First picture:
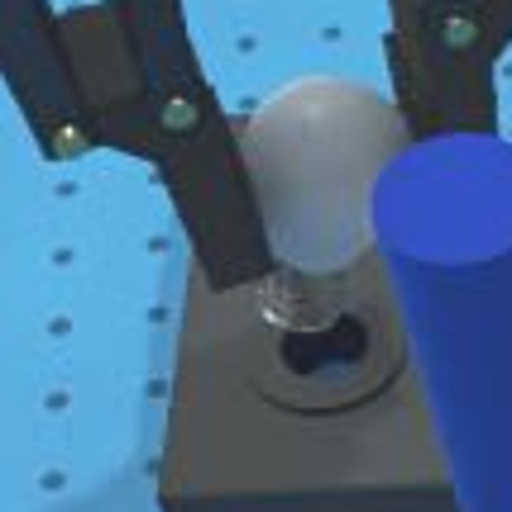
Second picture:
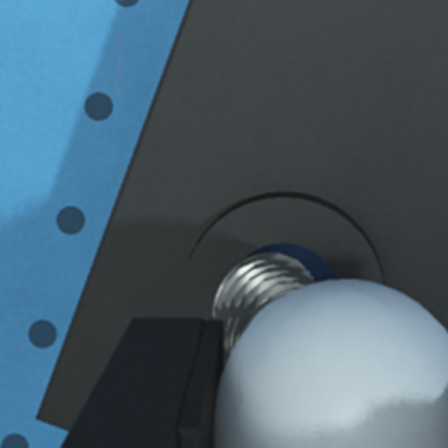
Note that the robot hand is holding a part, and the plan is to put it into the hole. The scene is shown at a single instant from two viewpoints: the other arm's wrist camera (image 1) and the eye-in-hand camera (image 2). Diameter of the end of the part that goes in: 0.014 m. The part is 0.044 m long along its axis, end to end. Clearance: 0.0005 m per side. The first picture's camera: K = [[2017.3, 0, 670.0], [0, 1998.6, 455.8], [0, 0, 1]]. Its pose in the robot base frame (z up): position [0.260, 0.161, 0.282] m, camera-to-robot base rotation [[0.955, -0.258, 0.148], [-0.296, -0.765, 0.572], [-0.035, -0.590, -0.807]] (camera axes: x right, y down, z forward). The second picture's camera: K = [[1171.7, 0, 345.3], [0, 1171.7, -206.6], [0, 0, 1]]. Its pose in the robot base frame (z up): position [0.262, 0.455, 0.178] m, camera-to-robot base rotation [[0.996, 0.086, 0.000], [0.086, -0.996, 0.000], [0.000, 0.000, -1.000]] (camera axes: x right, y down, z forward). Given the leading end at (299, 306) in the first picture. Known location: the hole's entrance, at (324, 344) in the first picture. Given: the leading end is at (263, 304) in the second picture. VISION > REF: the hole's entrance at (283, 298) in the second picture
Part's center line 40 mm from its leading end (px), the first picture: (340, 117)
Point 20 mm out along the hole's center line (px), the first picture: (303, 266)
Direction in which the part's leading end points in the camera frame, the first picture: [-0.28, 0.67, 0.68]
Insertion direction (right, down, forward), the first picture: [0.03, 0.59, 0.81]
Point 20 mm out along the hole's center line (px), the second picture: (274, 372)
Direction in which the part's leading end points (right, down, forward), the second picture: [-0.34, 0.01, 0.94]
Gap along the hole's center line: 8 mm
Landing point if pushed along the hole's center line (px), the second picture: (267, 278)
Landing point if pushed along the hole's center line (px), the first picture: (308, 336)
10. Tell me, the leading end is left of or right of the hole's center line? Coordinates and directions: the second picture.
Left
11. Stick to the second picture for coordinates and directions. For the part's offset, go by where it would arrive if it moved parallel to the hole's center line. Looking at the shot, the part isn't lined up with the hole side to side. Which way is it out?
Left
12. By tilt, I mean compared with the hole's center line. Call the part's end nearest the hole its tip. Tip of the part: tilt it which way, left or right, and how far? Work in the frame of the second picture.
20° to the right
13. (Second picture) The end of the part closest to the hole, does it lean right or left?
It leans left.
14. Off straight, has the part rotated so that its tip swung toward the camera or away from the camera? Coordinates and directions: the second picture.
Away from the camera
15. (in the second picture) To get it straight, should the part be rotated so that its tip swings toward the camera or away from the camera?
Toward the camera
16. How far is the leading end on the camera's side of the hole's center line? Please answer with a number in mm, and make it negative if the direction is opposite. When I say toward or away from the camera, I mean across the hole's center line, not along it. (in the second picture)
2
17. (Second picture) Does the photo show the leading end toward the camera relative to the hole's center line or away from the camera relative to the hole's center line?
Toward
